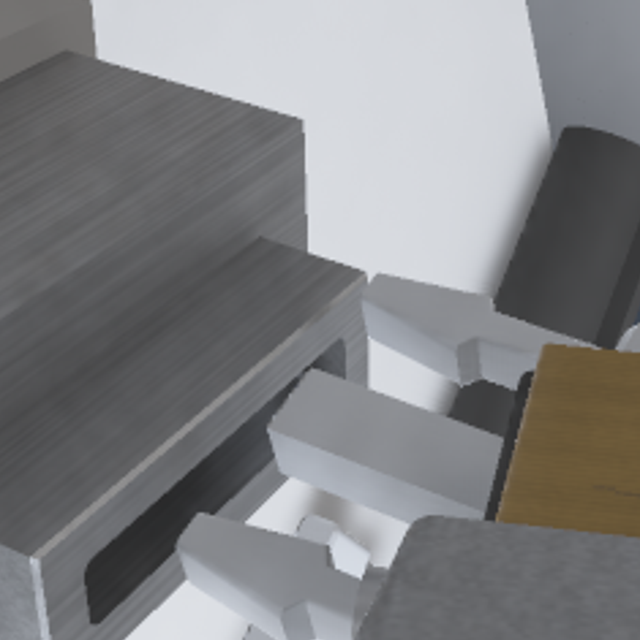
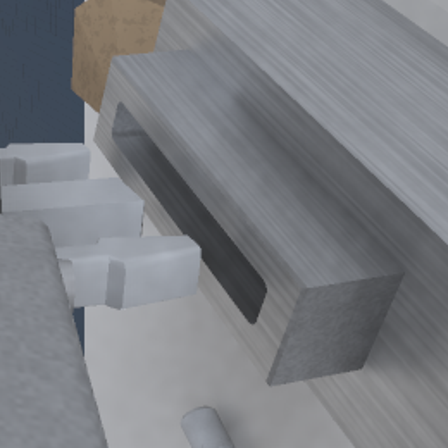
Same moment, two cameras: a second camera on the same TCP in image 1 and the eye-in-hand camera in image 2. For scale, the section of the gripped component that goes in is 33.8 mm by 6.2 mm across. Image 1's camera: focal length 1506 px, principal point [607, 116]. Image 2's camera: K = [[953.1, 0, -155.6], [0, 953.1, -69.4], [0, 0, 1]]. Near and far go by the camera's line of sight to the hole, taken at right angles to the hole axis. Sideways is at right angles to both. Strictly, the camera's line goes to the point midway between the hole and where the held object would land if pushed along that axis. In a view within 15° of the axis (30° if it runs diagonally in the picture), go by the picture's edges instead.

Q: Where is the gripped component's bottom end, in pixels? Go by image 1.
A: [291, 418]
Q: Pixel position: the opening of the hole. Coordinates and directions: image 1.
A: [230, 467]
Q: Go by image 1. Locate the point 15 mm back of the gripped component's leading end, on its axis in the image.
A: [448, 478]
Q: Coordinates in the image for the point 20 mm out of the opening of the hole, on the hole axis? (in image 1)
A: [435, 549]
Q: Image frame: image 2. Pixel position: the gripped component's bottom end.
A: [131, 210]
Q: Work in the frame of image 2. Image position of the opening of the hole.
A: [179, 201]
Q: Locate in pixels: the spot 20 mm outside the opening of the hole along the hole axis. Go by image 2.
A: [33, 220]
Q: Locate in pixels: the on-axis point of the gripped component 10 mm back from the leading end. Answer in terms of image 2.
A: [61, 216]
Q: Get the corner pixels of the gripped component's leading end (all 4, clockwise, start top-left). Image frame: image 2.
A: [80, 141], [201, 247], [196, 297], [76, 181]
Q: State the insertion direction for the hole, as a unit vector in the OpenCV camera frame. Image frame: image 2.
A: [0.97, -0.05, 0.24]
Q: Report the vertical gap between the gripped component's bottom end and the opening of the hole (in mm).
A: 4 mm
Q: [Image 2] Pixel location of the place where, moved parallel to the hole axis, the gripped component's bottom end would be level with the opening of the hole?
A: [157, 207]
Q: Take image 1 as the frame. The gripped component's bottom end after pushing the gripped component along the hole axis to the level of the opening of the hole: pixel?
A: [254, 404]
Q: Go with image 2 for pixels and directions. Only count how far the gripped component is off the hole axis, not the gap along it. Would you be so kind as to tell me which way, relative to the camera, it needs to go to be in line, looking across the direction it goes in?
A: Toward the camera
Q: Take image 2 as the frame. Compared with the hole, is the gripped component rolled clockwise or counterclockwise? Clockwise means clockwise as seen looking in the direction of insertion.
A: Counterclockwise
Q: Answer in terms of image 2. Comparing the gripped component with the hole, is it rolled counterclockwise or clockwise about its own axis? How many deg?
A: Counterclockwise, 16°
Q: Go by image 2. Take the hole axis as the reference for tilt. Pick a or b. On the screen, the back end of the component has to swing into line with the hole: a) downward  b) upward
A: a
